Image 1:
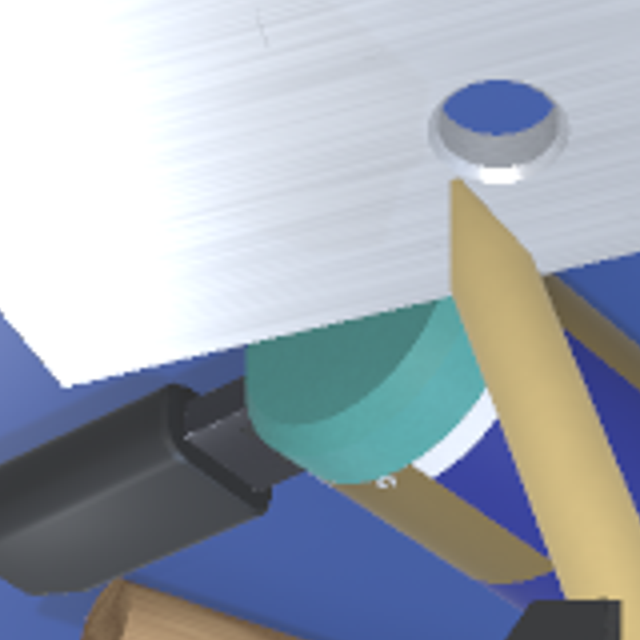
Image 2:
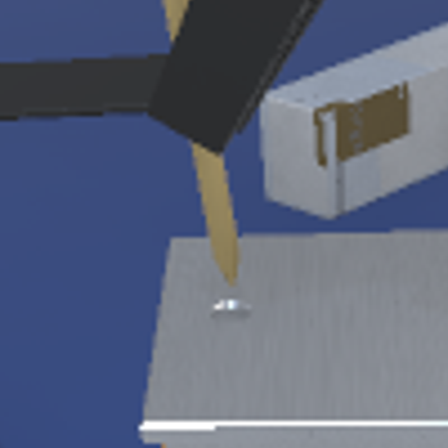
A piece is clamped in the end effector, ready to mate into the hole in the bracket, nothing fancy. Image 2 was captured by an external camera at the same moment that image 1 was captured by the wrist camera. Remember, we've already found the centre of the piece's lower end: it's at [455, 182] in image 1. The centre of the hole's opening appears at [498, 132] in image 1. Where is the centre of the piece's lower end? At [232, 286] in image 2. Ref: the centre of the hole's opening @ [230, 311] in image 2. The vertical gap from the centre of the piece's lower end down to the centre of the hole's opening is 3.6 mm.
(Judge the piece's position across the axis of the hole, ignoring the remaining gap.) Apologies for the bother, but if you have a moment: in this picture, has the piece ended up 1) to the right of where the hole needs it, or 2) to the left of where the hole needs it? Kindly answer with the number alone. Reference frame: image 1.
2
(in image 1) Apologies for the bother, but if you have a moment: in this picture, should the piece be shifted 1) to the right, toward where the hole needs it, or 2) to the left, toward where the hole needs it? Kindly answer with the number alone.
1
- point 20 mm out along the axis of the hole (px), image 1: [507, 416]
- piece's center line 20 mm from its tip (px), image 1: [565, 462]
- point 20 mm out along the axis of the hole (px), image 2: [222, 204]
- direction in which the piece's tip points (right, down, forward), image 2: [0.22, 0.86, 0.46]
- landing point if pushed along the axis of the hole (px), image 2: [234, 305]
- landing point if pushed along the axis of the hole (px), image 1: [455, 135]
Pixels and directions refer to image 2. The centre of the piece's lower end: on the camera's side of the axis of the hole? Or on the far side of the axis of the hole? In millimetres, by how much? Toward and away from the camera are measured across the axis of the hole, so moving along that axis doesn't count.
2.3 mm to the far side
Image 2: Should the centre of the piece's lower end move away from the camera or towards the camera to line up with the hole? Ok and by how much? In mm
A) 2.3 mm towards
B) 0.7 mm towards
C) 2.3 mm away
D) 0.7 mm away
A
